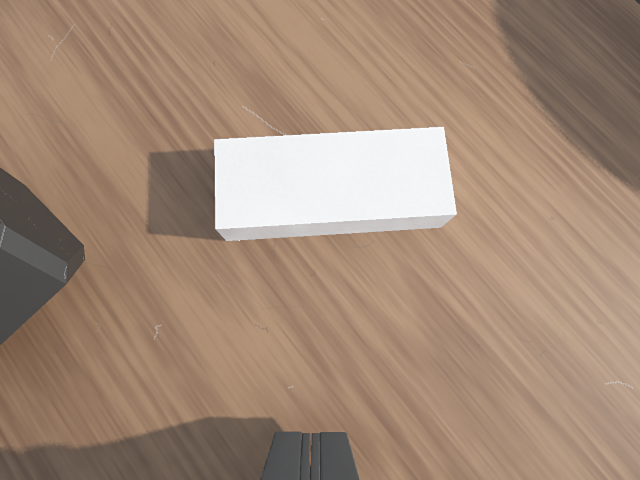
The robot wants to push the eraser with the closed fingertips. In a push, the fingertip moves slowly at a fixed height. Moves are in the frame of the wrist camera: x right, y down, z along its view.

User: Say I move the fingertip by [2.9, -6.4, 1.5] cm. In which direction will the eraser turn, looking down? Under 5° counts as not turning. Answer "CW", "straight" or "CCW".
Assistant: CCW

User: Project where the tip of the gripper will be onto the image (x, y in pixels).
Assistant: [419, 189]

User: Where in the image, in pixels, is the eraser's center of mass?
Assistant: [332, 185]

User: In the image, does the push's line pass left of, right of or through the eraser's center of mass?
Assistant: Right of it
